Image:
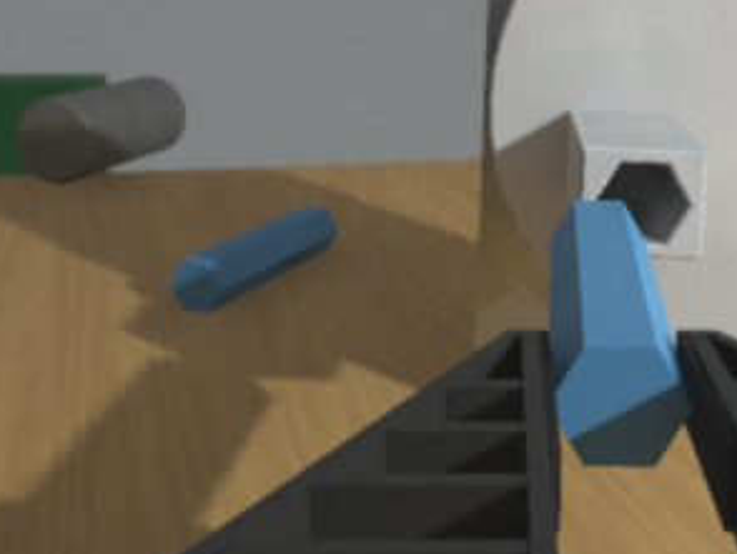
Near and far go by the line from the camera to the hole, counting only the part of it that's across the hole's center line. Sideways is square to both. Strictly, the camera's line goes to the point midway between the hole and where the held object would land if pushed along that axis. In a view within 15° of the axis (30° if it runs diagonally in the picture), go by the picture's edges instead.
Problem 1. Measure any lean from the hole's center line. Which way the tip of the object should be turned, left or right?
It should be turned to the left.
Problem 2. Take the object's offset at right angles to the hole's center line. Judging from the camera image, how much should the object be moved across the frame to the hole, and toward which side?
8.2 mm toward the right
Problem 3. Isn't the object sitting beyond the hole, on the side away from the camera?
Yes
